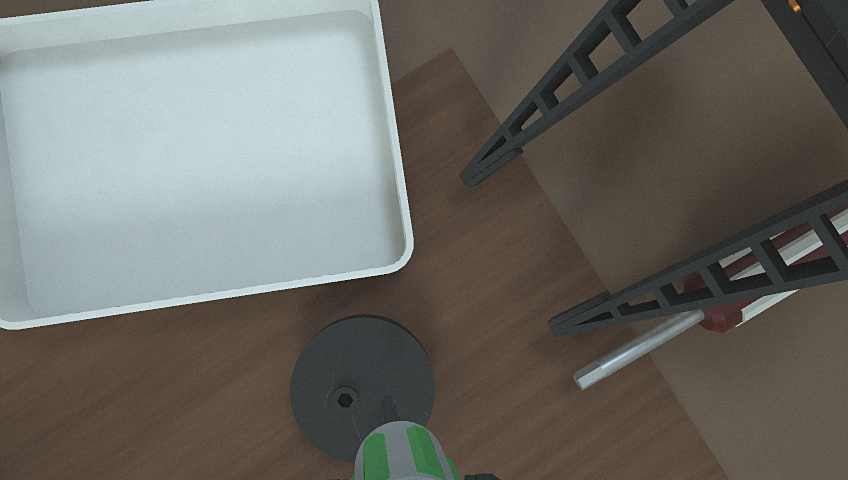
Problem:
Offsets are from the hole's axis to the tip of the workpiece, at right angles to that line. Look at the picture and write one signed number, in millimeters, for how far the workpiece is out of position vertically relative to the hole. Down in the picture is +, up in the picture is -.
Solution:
-1 mm
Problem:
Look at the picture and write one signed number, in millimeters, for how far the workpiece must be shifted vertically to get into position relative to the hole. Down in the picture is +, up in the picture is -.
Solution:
+1 mm
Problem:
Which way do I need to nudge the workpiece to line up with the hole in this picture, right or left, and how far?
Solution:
Left, 15 mm
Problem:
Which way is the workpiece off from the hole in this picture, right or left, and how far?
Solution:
Right, 15 mm
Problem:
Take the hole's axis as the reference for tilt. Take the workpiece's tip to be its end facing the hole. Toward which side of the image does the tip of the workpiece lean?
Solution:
Left
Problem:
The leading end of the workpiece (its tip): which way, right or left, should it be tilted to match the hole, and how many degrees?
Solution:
Right, 3°
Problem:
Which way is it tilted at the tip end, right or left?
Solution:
left
